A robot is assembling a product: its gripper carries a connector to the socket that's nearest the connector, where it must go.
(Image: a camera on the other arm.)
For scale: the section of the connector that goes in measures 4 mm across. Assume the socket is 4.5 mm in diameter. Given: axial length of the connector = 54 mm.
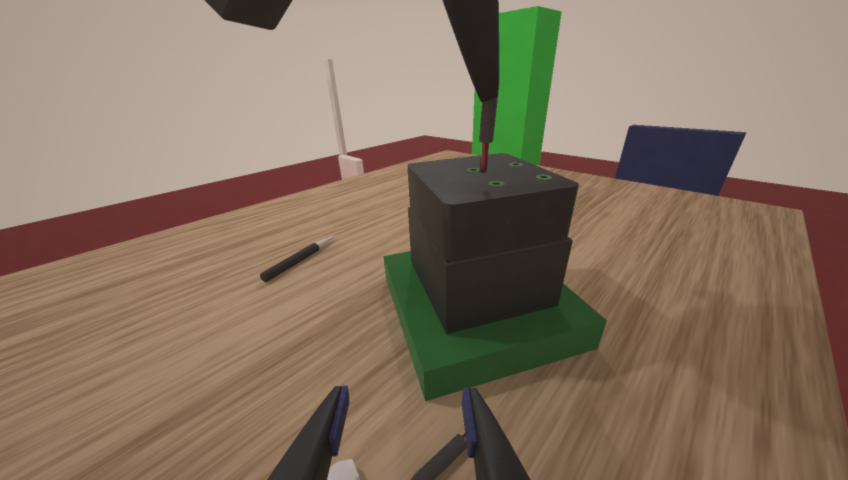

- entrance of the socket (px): (496, 183)
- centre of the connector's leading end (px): (482, 172)
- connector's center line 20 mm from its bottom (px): (486, 137)
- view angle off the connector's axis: 69 deg
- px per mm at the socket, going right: 1.7
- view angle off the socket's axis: 72 deg
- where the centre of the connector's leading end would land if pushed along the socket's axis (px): (482, 185)
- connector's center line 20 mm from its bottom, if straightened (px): (484, 136)

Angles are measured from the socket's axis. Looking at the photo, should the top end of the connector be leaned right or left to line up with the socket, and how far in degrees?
Left, 2°

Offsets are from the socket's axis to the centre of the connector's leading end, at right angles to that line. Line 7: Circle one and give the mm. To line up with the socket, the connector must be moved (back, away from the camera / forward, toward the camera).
Back, away from the camera, 4.7 mm

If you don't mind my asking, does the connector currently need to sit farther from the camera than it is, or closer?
farther

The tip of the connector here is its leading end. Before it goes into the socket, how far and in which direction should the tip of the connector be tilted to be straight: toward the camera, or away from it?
5° toward the camera

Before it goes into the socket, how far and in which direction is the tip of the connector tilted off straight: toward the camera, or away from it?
5° away from the camera

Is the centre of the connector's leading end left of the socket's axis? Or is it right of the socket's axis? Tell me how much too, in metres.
0.0082 m left

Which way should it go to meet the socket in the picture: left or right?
Right
